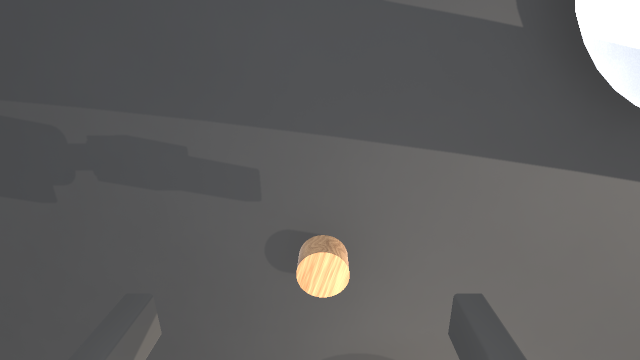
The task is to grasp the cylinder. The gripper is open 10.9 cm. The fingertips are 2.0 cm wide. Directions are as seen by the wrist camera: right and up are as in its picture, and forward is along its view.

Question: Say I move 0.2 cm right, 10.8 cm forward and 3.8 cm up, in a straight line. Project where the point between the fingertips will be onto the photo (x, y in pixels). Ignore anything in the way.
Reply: [314, 196]

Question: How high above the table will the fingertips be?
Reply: -2.9 cm

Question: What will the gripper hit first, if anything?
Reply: The table
